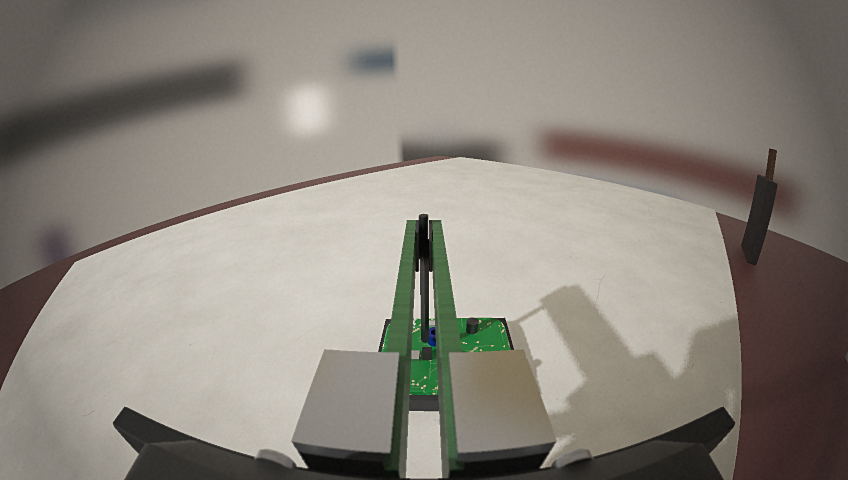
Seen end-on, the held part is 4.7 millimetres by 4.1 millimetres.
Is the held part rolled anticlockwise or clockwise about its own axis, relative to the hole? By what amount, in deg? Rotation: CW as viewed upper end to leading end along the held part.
Unclear from this view: somewhere between 19 deg clockwise and 23 deg anticlockwise. I'd look again from closer, or from another side.
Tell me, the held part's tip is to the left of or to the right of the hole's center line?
Left
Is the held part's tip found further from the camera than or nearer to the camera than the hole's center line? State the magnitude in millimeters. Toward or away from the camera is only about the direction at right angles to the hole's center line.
9.1 mm nearer
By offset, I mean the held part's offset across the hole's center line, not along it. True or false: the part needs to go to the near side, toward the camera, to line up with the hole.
False
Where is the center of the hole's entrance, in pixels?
(435, 332)
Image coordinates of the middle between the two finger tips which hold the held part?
(423, 238)
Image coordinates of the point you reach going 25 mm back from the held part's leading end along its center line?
(424, 301)
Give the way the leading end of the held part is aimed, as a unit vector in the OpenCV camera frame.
[0.01, 0.92, 0.39]
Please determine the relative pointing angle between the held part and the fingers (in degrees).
89
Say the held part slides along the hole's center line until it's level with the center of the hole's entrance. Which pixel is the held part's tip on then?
(425, 343)
